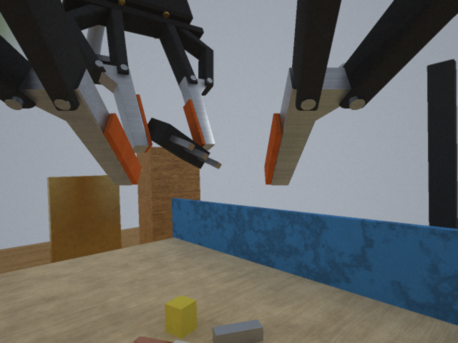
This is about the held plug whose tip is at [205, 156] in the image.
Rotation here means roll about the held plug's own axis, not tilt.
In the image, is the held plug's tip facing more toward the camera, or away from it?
toward

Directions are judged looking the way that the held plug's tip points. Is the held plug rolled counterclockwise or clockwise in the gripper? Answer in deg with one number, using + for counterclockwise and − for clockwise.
31
